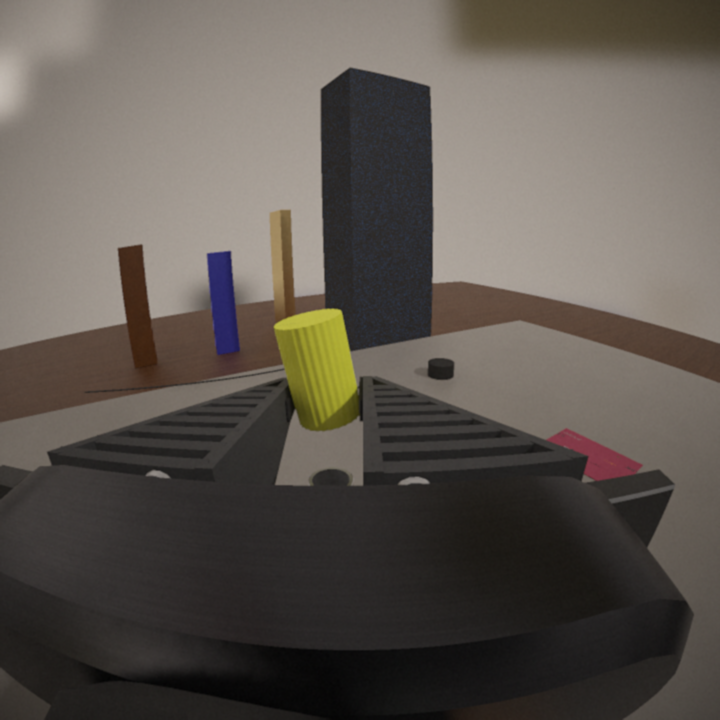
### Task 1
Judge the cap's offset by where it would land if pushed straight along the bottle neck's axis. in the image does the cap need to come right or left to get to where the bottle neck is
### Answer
left
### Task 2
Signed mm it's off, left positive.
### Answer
-1.1 mm
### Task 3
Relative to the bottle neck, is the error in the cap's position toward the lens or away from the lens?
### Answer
Away from the lens
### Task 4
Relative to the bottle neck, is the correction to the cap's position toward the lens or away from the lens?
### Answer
Toward the lens
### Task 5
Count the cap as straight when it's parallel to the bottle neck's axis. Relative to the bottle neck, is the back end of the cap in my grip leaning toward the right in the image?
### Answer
No
